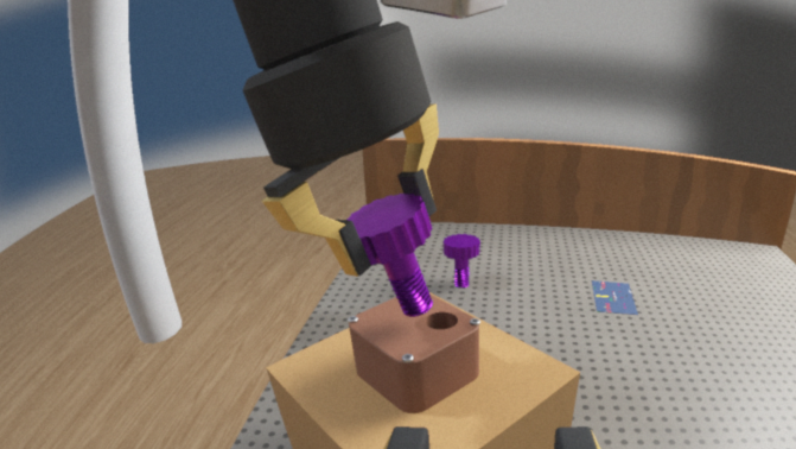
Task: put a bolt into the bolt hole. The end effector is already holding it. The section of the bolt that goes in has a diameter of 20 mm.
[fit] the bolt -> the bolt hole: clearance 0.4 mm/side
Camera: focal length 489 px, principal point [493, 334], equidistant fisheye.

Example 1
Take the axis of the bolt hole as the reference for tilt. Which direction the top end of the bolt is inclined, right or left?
It is inclined to the left.

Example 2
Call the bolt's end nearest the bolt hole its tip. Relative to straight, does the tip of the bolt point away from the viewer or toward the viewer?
away

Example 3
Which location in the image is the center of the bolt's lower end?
[417, 307]

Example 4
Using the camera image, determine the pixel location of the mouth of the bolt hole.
[441, 320]

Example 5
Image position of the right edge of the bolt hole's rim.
[458, 319]

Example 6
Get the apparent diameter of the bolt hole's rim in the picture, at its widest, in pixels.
33

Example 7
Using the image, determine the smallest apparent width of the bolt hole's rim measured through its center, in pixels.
18

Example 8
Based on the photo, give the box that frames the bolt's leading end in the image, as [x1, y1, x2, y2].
[404, 298, 432, 317]

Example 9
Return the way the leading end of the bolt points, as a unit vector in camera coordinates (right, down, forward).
[0.22, 0.73, 0.64]

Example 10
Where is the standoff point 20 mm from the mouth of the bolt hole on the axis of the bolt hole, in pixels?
[440, 292]

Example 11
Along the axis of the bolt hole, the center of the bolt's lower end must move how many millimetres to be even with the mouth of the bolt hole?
11.3 mm

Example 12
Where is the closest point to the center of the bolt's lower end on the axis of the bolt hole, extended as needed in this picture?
[440, 304]

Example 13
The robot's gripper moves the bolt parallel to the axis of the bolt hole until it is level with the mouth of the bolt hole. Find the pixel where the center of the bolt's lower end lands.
[419, 323]

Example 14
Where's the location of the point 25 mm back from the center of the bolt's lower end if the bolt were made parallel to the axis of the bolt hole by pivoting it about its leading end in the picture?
[415, 270]
